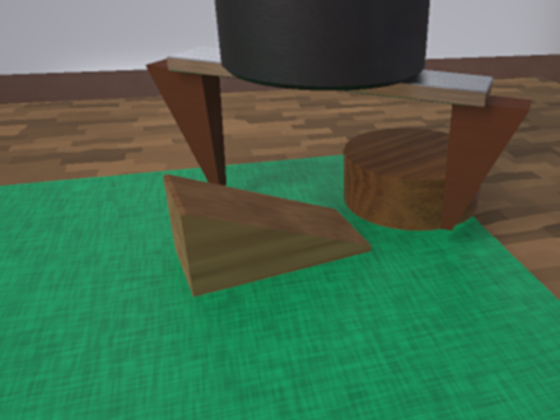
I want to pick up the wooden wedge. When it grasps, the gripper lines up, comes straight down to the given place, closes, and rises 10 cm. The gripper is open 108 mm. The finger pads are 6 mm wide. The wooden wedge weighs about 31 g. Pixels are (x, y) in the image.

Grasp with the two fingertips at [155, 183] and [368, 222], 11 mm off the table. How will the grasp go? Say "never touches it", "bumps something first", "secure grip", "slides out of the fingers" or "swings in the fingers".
slides out of the fingers
